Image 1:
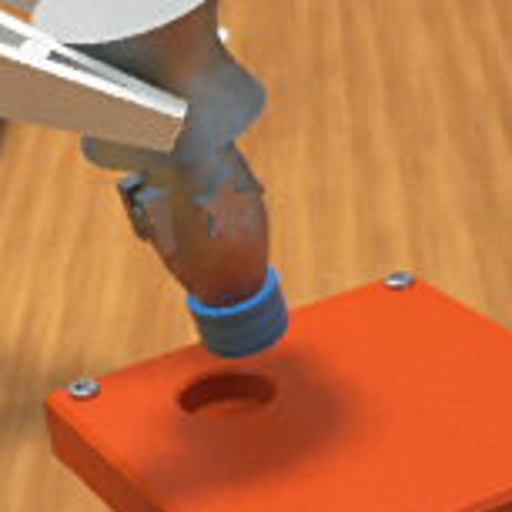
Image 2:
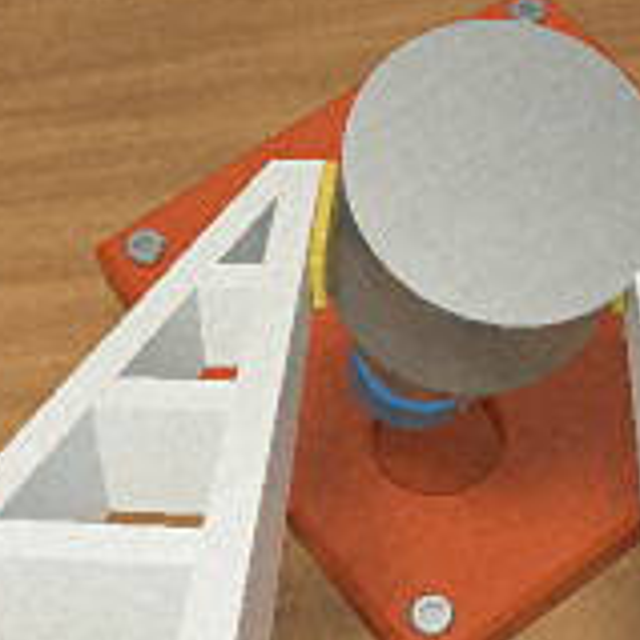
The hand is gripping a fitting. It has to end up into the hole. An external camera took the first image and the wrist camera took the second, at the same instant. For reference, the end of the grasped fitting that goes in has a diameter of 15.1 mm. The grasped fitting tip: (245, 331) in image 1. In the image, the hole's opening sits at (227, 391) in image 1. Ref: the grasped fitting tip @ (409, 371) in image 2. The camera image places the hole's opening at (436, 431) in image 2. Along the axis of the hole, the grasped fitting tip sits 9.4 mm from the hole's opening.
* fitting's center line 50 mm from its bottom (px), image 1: (152, 58)
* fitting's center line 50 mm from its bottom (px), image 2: (487, 213)
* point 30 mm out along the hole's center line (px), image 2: (433, 321)
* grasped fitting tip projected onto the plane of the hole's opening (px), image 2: (411, 403)
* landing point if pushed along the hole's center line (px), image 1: (252, 381)
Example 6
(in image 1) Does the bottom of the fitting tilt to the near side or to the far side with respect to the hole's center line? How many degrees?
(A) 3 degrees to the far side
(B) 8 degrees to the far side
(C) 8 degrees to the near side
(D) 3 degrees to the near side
B
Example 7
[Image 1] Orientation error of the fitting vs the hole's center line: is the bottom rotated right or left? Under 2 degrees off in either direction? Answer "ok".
right
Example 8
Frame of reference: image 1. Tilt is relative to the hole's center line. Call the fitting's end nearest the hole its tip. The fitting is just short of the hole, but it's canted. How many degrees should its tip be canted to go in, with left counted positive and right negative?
+10°
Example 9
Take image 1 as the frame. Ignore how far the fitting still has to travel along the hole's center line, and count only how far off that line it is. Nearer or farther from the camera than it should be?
farther
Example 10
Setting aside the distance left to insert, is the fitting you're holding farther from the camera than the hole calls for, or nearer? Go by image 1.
Farther
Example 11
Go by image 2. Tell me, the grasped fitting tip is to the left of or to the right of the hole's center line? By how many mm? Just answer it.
left, 3 mm
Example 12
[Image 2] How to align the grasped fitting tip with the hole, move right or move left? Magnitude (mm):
right, 3 mm
